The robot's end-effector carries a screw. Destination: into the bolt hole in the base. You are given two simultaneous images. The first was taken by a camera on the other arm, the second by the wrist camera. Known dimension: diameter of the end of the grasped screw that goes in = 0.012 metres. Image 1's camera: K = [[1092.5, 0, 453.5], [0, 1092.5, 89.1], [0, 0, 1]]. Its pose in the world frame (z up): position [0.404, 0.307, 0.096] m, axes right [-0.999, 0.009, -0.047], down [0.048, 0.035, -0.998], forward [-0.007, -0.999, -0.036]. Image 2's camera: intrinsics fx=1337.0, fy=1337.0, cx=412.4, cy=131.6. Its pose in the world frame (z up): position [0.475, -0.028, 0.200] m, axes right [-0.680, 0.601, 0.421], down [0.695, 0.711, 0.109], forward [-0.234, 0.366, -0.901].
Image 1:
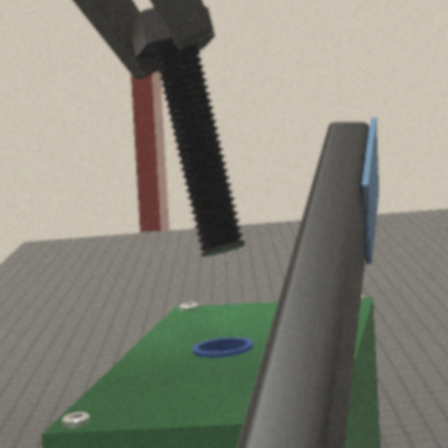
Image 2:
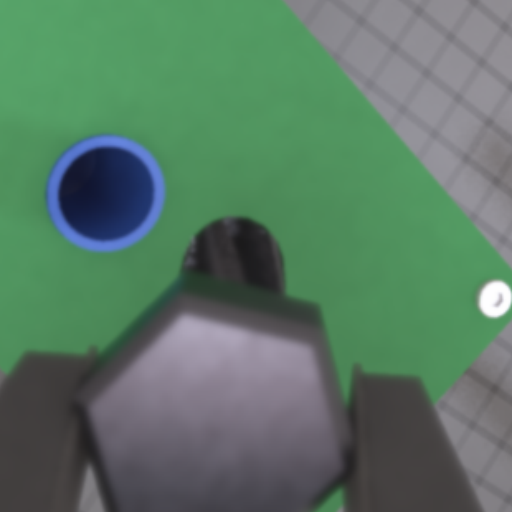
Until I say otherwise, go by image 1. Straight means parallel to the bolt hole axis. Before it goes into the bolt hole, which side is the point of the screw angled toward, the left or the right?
It's angled toward the right.

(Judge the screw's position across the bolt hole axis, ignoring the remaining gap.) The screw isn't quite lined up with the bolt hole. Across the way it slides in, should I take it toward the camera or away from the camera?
away

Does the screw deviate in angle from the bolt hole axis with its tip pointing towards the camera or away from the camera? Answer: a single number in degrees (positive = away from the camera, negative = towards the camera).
-16

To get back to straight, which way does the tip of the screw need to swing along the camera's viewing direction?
Away from the camera

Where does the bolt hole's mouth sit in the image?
(222, 345)

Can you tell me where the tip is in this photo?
(223, 251)

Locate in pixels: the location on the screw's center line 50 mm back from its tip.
(180, 67)

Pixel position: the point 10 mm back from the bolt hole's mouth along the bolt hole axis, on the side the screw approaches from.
(220, 307)

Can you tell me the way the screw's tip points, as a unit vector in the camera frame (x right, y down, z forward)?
[0.27, 0.94, -0.19]

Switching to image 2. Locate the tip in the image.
(234, 263)

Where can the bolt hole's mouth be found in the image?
(107, 193)

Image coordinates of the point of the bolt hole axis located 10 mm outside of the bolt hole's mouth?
(123, 205)

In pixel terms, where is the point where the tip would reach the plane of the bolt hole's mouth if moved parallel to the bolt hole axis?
(175, 224)

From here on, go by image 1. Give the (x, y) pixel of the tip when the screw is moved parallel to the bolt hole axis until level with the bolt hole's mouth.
(229, 354)

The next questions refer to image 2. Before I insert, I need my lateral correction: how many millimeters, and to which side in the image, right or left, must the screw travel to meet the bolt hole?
9.3 mm, left
